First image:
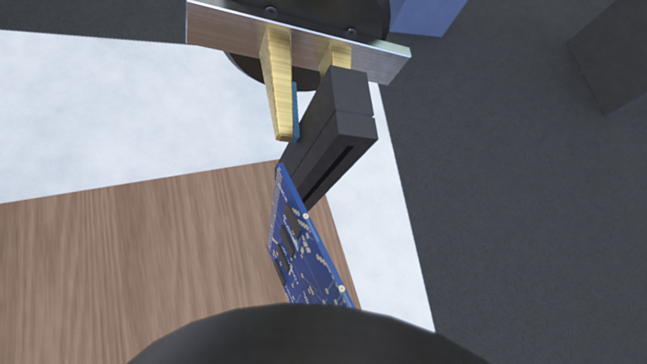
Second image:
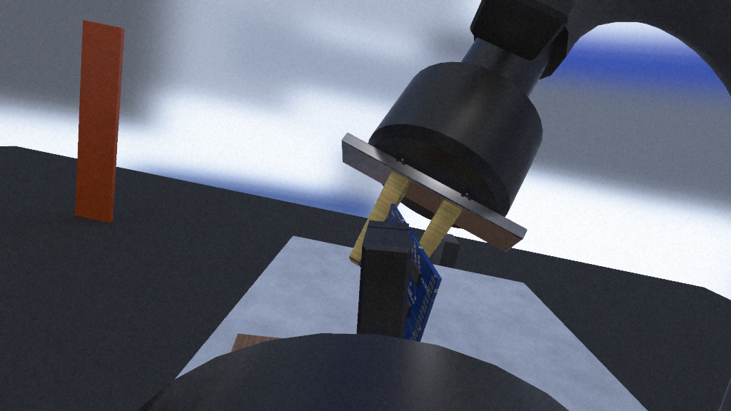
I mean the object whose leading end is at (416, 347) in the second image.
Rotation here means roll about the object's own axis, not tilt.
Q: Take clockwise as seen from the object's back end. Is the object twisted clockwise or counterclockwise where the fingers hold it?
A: Clockwise
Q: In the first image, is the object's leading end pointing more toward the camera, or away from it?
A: Away
